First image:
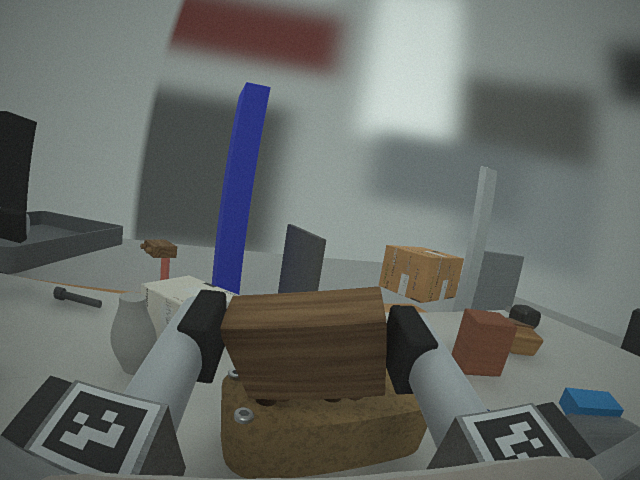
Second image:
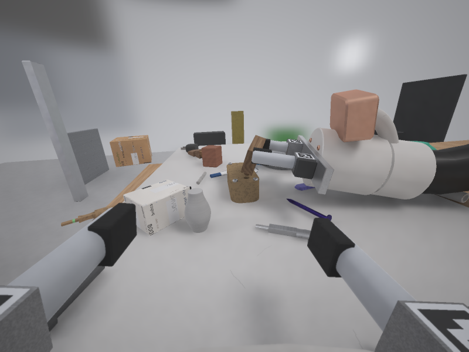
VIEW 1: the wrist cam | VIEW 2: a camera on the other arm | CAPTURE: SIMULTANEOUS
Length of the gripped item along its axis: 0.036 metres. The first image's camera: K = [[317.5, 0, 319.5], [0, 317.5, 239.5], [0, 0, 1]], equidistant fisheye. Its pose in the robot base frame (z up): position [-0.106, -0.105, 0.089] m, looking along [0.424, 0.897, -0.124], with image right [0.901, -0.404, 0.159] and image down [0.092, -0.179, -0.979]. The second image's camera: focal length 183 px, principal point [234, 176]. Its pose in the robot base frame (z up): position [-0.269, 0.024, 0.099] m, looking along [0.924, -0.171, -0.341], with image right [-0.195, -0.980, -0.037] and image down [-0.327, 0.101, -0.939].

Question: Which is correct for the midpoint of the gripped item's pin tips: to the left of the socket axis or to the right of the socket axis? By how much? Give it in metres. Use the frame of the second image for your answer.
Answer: Right, 0.0046 m
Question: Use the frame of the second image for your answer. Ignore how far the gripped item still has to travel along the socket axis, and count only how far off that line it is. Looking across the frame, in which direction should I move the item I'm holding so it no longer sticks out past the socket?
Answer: To the left.
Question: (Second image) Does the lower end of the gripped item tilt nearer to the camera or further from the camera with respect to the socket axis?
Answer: Further
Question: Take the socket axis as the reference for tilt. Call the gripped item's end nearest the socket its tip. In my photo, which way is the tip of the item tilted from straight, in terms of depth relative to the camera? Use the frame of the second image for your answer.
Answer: Away from the camera
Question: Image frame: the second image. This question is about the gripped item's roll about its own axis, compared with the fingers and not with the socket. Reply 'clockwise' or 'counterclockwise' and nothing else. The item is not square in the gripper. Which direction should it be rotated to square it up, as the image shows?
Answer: counterclockwise
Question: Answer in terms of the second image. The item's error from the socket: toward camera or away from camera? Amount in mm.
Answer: Away from camera, 5.0 mm.
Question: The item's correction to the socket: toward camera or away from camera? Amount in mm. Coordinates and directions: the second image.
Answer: Toward camera, 5.0 mm.
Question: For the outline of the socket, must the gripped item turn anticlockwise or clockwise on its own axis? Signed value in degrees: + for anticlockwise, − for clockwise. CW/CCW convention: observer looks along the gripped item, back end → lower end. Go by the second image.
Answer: 22
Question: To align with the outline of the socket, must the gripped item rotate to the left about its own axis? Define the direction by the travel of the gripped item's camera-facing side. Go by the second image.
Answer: No
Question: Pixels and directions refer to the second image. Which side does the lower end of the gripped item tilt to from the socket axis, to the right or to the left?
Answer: Left
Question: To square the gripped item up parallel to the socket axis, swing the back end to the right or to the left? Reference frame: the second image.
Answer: Left
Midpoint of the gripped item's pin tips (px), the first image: [319, 394]
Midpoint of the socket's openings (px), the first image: [299, 398]
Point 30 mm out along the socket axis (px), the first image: [313, 317]
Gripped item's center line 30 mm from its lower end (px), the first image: [304, 325]
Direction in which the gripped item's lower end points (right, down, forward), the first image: [0.12, 0.89, 0.45]
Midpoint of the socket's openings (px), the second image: [244, 174]
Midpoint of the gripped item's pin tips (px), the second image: [248, 168]
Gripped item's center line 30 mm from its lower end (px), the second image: [256, 148]
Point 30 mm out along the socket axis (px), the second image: [244, 150]
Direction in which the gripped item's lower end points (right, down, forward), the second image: [-0.23, 0.74, 0.63]
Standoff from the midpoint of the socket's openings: 0.0055 m
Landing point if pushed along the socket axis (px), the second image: [248, 173]
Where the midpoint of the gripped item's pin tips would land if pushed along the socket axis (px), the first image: [316, 407]
